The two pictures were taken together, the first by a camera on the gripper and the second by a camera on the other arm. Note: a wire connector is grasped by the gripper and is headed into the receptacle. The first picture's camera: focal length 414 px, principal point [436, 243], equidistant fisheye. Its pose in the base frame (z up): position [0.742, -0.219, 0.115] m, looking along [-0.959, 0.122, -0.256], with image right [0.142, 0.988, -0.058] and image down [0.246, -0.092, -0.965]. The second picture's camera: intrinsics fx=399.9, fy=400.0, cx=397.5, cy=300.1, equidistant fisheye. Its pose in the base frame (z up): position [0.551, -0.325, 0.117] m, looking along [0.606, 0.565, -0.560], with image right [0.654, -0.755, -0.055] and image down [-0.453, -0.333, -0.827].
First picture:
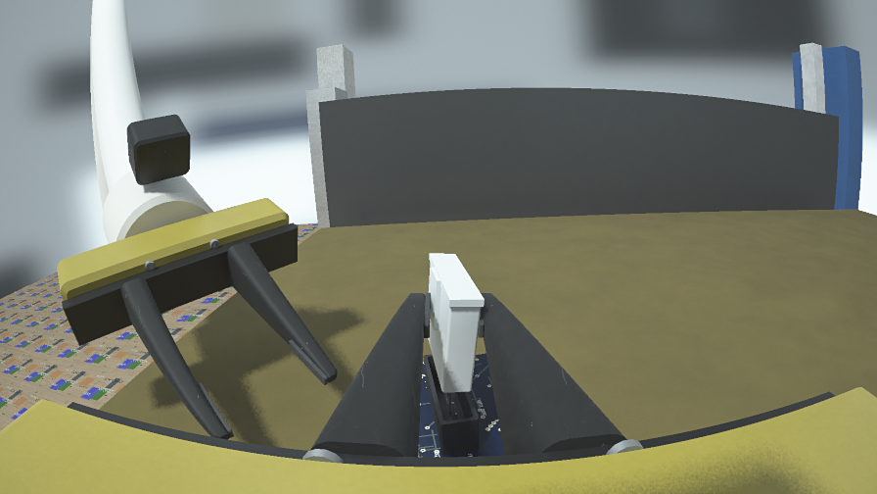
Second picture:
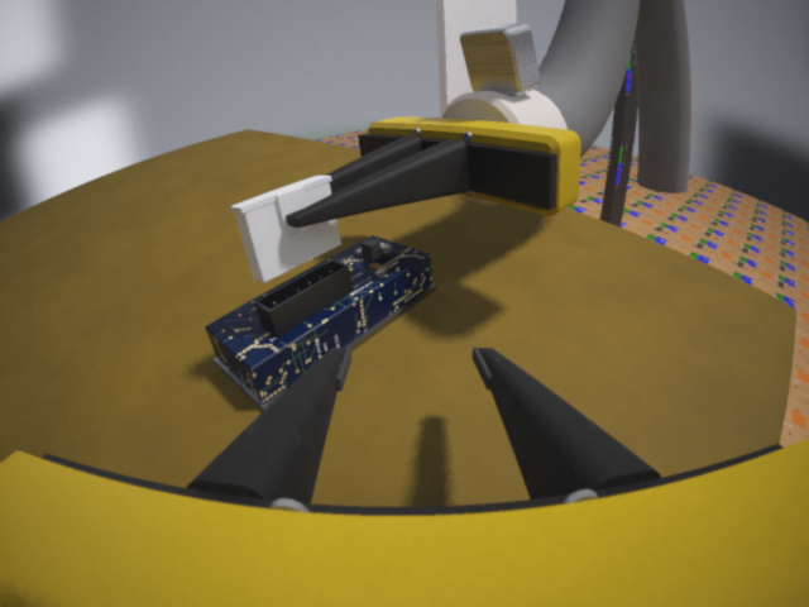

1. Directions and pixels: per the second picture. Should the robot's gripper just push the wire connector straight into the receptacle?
Not yet. Tilt the wire connector's top 3° right and 6° to the near side, pivoting on its bottom. Then push it straight in.

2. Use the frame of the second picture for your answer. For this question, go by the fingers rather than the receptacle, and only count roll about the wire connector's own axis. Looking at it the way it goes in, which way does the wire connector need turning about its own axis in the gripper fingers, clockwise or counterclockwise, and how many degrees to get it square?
8° clockwise
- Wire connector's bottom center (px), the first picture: [445, 358]
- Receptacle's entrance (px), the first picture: [447, 383]
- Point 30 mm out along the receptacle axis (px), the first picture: [443, 302]
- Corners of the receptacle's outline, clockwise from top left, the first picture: [427, 356], [450, 353], [473, 417], [443, 421]
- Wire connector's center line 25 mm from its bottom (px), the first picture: [451, 286]
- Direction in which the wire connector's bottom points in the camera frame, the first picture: [-0.06, 0.96, 0.26]
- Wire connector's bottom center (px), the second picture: [299, 261]
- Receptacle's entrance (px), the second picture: [303, 283]
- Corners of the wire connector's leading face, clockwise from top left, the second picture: [253, 279], [329, 242], [342, 244], [263, 283]
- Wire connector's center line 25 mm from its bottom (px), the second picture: [284, 200]
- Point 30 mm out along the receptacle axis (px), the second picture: [289, 215]
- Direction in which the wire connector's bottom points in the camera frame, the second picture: [0.13, 0.87, 0.48]
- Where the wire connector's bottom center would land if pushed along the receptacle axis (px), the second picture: [303, 283]
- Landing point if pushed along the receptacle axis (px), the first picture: [447, 383]
